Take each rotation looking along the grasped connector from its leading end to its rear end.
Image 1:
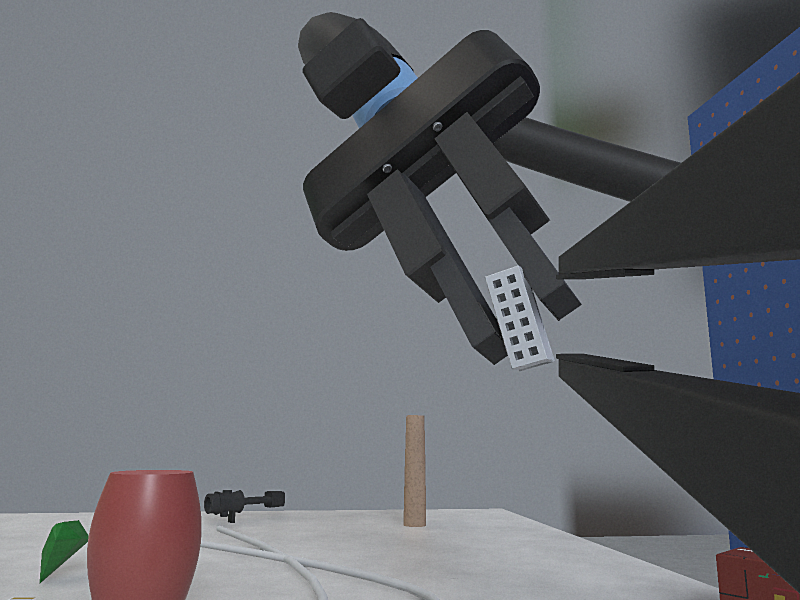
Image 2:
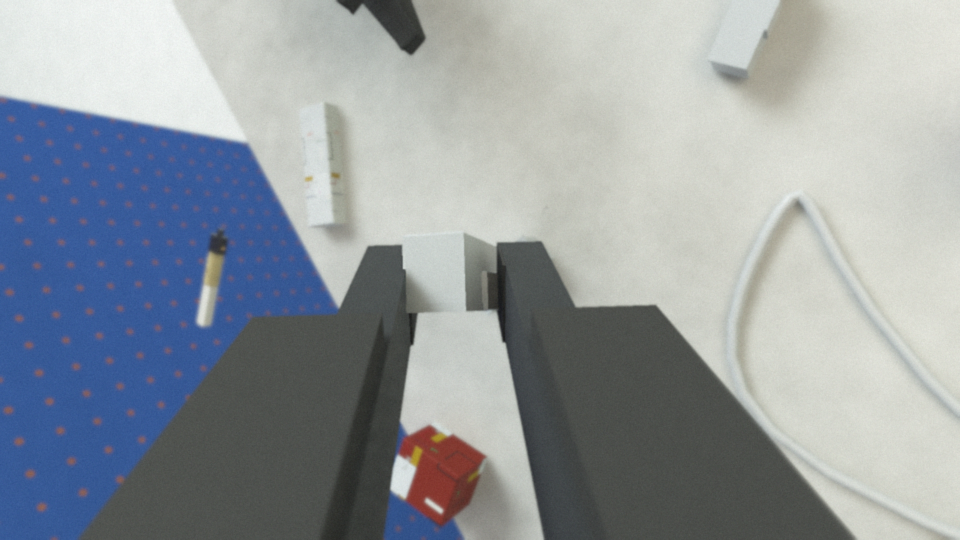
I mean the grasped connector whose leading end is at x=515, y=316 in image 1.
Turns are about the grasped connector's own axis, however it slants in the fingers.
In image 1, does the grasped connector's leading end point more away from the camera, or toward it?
Toward

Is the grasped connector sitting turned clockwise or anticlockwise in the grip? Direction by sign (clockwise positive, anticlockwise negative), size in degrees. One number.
+18
